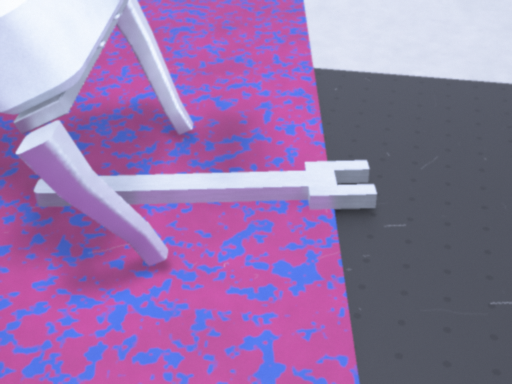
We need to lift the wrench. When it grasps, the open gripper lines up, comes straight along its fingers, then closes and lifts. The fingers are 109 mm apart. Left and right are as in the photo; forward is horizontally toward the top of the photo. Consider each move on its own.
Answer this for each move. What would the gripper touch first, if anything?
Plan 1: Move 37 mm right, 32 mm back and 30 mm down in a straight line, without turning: The table
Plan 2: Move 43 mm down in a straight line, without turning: The table
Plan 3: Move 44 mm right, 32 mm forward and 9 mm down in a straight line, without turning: The table
